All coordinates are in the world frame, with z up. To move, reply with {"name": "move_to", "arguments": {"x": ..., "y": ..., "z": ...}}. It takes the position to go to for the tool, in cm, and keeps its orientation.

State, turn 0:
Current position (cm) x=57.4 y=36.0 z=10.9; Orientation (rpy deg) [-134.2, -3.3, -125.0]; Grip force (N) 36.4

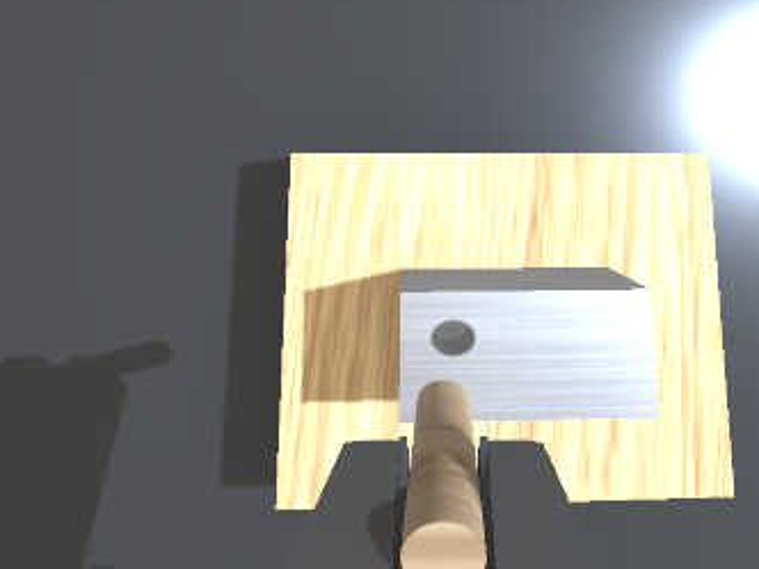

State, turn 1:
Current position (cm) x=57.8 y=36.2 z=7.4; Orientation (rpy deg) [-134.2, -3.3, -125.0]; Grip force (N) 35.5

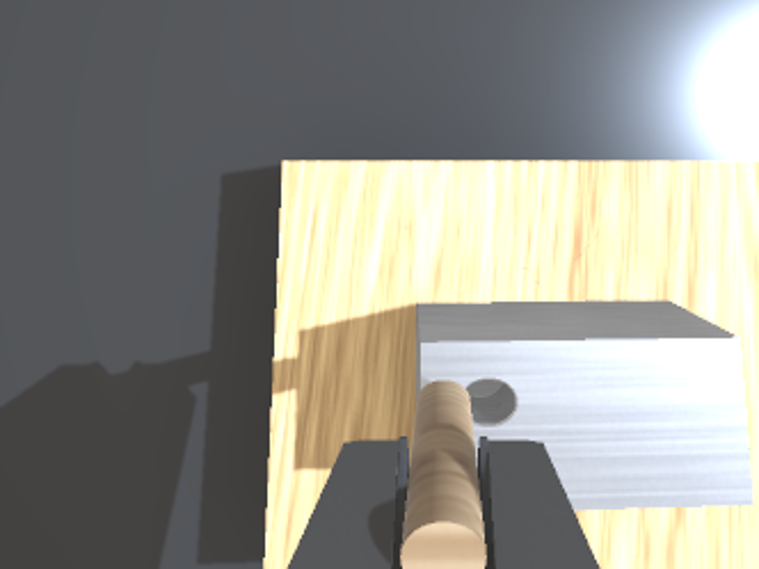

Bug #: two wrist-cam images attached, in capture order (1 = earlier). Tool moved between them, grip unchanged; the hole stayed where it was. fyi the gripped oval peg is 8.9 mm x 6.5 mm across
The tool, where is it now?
x=57.8 y=36.2 z=7.4
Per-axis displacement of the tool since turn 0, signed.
x=0.4 y=0.2 z=-3.5
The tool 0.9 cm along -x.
{"name": "move_to", "arguments": {"x": 56.9, "y": 36.2, "z": 7.4}}
